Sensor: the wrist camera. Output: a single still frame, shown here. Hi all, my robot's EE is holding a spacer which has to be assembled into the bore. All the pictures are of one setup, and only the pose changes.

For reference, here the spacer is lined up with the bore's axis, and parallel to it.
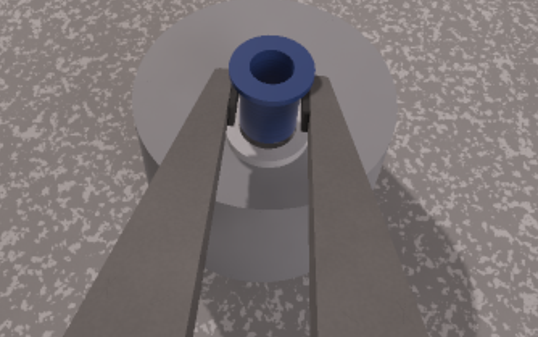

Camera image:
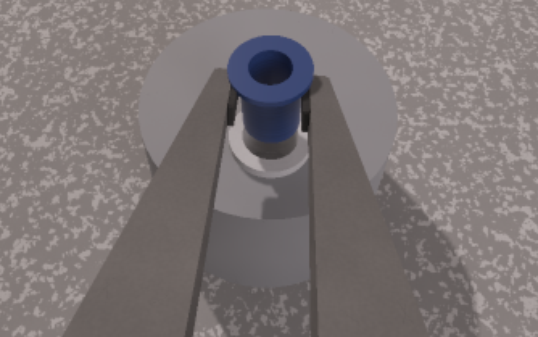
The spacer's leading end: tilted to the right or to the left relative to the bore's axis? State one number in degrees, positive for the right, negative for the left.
2.3
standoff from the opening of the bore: 8 mm

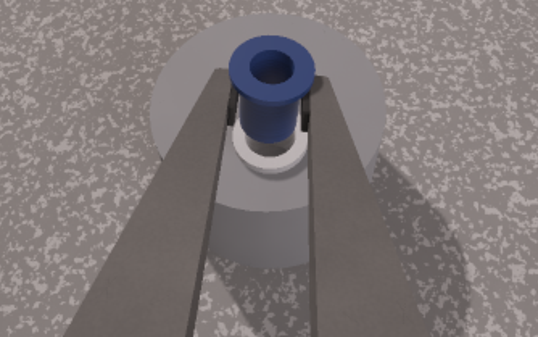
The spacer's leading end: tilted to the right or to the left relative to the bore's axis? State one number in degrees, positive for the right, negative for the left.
-4.1
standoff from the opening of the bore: 24 mm

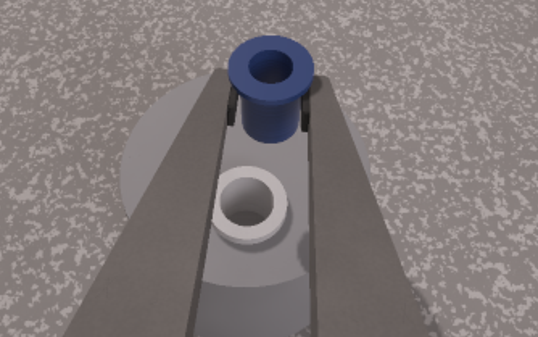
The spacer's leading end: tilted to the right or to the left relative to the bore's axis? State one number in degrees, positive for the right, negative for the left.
1.9
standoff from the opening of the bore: 27 mm

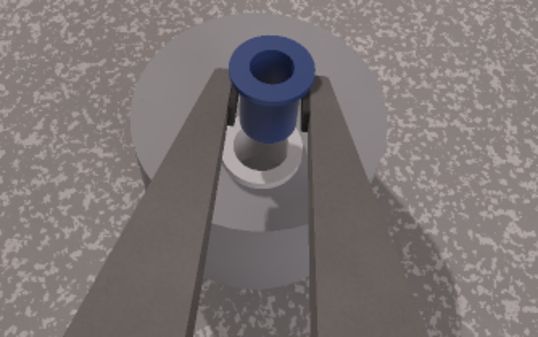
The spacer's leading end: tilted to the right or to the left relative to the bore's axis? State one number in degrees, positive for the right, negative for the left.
0.5
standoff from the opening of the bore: 12 mm

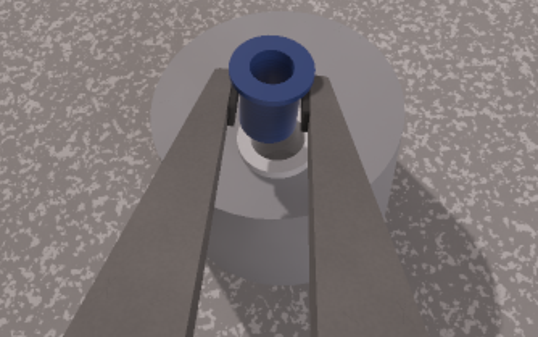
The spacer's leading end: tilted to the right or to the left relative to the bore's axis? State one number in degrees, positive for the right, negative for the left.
-5.8
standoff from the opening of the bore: 12 mm

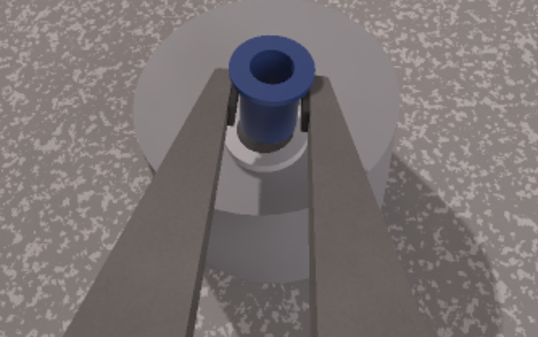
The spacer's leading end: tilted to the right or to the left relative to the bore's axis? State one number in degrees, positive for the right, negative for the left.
-6.3
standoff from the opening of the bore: 2 mm

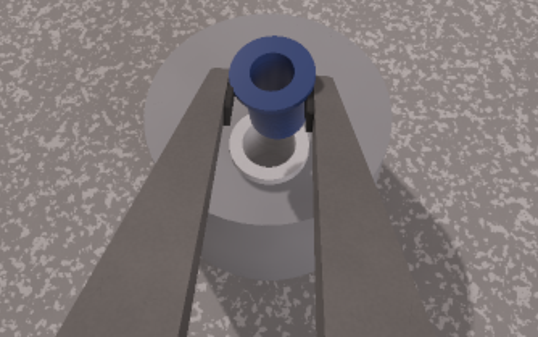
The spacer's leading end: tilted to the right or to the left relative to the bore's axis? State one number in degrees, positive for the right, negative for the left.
4.0
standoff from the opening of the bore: 17 mm
